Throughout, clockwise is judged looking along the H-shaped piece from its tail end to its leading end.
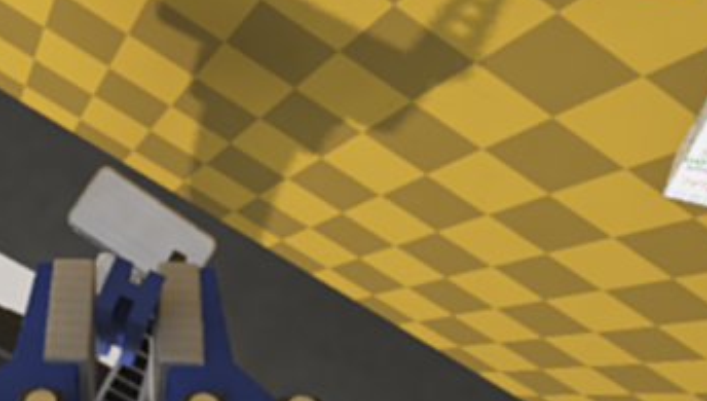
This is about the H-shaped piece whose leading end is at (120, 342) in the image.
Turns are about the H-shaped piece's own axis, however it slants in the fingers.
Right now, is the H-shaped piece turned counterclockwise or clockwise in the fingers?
Clockwise
